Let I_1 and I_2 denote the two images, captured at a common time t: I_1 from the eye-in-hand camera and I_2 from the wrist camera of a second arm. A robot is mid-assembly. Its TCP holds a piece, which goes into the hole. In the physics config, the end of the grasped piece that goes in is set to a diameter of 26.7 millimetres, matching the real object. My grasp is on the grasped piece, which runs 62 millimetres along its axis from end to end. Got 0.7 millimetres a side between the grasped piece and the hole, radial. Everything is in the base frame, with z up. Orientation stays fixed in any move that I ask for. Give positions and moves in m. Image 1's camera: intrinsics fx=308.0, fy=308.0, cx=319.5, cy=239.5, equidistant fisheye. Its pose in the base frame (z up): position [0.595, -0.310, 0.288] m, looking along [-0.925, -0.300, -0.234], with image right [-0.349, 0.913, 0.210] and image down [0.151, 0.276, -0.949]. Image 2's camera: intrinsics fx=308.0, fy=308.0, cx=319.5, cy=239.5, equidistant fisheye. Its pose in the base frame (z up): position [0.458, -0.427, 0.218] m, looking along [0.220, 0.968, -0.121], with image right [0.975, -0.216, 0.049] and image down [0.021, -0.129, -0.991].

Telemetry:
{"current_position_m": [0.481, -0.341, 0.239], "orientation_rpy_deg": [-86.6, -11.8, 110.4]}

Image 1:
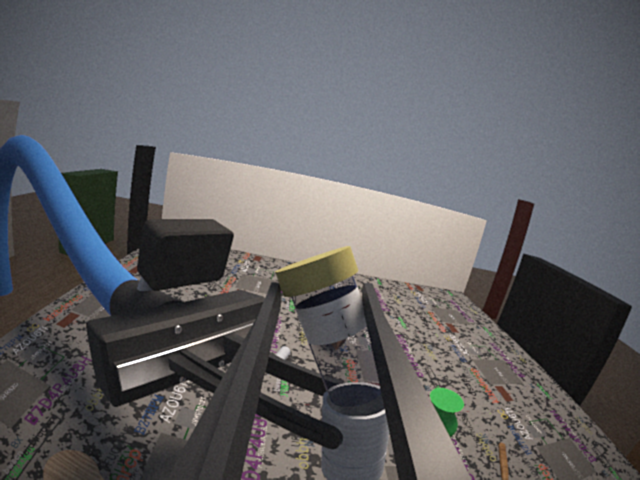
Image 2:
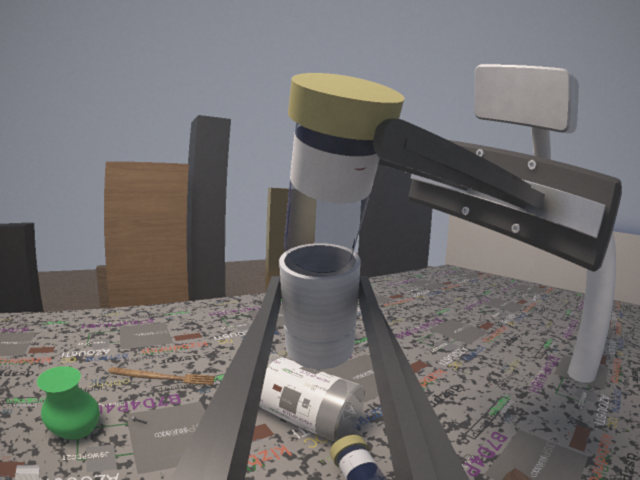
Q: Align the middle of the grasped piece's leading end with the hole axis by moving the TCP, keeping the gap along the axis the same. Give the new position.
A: [0.482, -0.341, 0.239]

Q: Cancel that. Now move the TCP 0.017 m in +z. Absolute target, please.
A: [0.481, -0.341, 0.256]
